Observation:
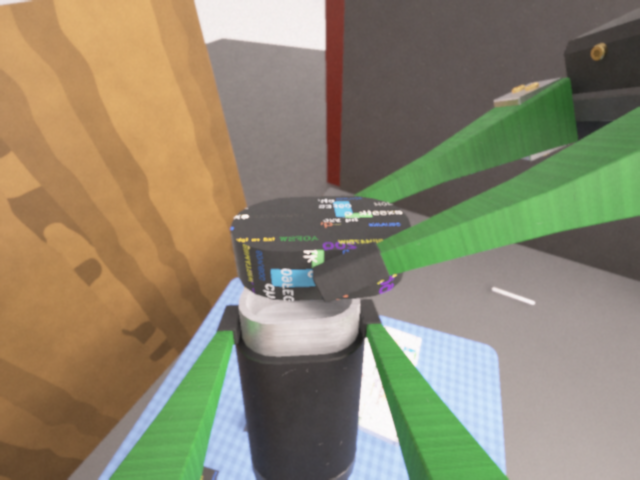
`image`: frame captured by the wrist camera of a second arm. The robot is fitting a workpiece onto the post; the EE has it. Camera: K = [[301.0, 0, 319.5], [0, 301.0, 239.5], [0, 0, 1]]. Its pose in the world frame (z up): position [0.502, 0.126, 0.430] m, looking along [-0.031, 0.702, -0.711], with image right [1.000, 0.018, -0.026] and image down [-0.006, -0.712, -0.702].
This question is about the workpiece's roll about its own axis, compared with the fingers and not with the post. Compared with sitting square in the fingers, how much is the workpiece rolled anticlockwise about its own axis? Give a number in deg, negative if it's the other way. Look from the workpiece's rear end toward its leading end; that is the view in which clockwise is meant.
0

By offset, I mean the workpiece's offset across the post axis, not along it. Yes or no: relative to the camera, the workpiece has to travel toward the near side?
No

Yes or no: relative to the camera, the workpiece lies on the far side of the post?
No

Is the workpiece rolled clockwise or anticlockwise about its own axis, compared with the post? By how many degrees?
clockwise, 2 degrees

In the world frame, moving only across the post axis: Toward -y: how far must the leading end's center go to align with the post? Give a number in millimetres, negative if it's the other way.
-17

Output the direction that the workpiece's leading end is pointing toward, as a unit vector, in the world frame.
[-0.01, -0.30, -0.96]

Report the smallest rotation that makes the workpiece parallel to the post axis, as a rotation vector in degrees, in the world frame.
[-5, 1, 0]

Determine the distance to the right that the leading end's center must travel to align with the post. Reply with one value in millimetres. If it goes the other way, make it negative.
-9

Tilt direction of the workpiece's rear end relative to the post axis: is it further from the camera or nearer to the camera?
nearer

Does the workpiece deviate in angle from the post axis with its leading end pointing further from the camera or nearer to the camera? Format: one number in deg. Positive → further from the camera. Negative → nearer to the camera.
4

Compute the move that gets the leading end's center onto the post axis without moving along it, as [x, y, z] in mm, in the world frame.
[-9.7, 16.5, -6.4]

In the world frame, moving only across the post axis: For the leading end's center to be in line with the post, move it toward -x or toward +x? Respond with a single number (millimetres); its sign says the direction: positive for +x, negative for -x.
-10

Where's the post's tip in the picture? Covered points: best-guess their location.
[300, 295]

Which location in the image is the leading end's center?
[321, 262]

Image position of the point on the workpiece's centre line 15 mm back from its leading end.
[320, 224]

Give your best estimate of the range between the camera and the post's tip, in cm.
13.8 cm

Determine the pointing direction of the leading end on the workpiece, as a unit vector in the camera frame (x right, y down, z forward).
[0.01, 0.88, 0.47]

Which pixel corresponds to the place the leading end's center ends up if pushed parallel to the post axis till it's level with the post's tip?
[320, 321]

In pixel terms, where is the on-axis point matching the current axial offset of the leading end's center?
[298, 241]
